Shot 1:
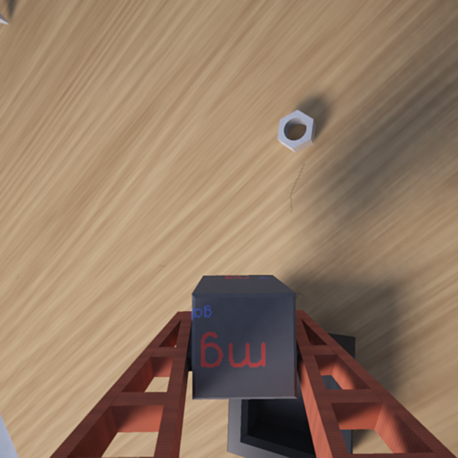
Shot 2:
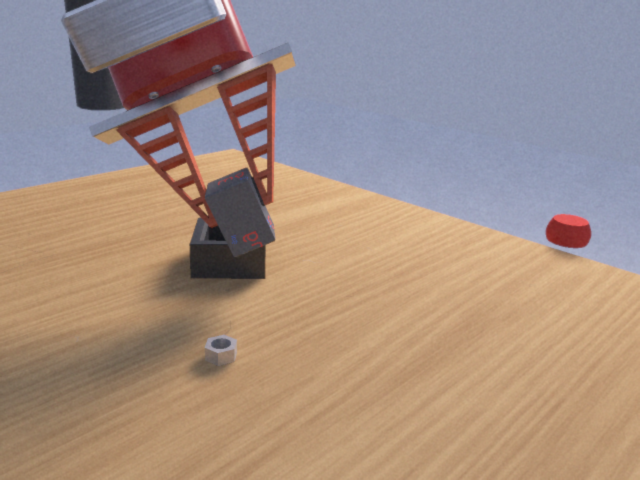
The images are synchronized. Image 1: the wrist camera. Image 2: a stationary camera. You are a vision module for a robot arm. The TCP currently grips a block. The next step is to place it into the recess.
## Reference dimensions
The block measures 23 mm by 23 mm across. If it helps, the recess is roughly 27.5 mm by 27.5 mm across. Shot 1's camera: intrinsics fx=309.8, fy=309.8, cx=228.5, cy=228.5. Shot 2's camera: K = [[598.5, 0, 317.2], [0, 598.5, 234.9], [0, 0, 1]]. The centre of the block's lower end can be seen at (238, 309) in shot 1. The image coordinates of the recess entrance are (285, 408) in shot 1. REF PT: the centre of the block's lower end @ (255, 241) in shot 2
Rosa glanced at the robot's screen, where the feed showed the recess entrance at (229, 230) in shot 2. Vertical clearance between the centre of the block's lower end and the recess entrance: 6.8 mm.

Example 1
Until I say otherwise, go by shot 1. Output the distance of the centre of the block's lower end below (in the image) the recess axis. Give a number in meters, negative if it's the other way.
-0.032
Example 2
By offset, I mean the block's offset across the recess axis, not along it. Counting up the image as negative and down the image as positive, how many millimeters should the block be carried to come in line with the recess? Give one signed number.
+32 mm
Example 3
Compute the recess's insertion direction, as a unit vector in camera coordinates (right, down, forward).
[0.39, 0.03, 0.92]
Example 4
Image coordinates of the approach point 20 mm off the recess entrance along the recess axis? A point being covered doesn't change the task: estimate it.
(268, 444)
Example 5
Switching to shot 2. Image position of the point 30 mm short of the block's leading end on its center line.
(231, 191)
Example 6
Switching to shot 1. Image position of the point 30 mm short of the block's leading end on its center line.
(243, 338)
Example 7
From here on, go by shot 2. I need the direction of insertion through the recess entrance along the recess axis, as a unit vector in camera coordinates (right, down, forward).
[-0.04, 0.93, 0.38]
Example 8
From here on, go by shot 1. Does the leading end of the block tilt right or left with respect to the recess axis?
Left
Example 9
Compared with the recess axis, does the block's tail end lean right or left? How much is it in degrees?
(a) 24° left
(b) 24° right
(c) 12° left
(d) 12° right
b
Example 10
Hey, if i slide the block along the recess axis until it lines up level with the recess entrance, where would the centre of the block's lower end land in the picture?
(245, 305)
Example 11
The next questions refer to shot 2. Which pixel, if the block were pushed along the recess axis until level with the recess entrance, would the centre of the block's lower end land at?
(255, 253)
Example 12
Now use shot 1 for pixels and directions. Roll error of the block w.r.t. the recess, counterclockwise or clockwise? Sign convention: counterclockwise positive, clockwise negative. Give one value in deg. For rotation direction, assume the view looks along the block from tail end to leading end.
2
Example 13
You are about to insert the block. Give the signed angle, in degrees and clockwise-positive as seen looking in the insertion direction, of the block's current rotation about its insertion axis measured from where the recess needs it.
-2°
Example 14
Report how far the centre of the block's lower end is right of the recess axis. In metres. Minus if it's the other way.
-0.014
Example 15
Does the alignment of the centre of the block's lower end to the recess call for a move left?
No
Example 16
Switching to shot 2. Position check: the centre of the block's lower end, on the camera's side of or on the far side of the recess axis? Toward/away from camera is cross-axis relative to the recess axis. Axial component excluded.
Camera's side
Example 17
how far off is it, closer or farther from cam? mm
closer, 33 mm
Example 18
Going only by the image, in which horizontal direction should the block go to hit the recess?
Leftward
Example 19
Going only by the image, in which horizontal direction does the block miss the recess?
Rightward
